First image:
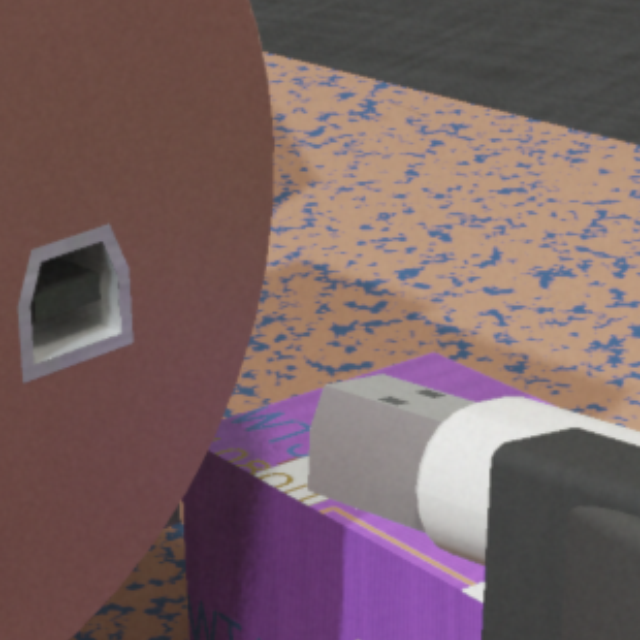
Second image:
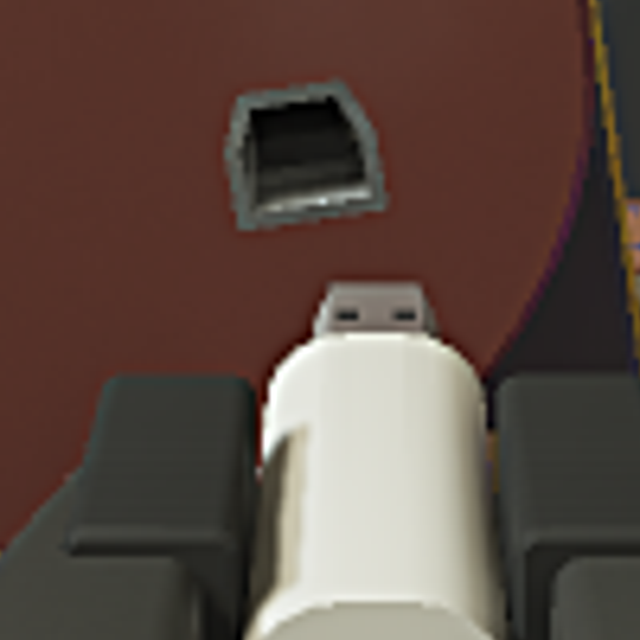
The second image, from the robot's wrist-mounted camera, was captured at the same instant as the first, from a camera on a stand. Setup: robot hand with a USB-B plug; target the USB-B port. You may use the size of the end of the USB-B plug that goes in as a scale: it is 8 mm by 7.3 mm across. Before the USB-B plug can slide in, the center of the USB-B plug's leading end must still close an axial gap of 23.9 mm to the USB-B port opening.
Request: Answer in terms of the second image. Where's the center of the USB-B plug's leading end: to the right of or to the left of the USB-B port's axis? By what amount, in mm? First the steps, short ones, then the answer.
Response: Tip at (375, 338), USB-B port at (301, 154)
Gap along the axis ≈ 23.9 mm
Pushed straight in, it lands at (372, 203)
Its miss has a component of 71.5 px to the right
Scale that way ≈ 13.99 px/mm
Offset = 71.5 / 13.99 = 5.1 mm
=> right, 5.1 mm

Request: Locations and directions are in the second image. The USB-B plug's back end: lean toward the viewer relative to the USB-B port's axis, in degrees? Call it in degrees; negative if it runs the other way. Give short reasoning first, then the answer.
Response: If it were straight, the USB-B plug would be seen about 24° from end-on
It's seen about 21° from end-on
Its back end leans 24 - 21 = 3° toward the viewer, so its tip points away from the viewer
=> +3

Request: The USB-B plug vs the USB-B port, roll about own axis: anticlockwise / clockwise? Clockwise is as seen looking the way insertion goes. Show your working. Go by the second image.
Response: Across its tip, its midline runs from (312, 338) to (439, 338)
Matched to the USB-B port, that would run from (313, 347) to (438, 329)
So it's rolled about 9° clockwise
=> clockwise

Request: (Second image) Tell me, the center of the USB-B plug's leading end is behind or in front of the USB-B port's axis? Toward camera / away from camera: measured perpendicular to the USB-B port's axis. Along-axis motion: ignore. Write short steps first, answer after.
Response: The second image: tip at (375, 338), USB-B port at (301, 154)
The first image: tip at (348, 429), USB-B port at (74, 300)
Let g be the gap along the axis, d the offset away from the second image's camera, and s the offset to the right in the second image
s ≈ 5.1 mm
In the second image it looks 11.4 mm out along the axis: 0.34 g + 0.94 d - 0.04 s = 11.4
In the first image it looks 20.9 mm out along the axis: 0.69 g + 0.27 d + 0.67 s = 20.9
Solving: g = 23.9 mm, d = 3.7 mm
=> behind

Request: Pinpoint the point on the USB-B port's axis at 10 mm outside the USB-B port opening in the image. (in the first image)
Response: (163, 334)

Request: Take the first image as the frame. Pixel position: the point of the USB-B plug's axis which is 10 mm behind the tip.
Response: (457, 465)

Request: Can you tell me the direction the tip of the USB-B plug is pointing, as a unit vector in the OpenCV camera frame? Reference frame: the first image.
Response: [-0.56, -0.12, 0.82]

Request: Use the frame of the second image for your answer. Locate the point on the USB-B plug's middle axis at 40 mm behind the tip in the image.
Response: (376, 624)

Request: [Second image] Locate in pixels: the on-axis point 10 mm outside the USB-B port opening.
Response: (299, 204)

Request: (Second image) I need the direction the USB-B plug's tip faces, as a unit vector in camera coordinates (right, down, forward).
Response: [-0.03, -0.23, 0.97]

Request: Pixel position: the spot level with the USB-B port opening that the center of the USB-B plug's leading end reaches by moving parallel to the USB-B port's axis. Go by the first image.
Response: (122, 339)
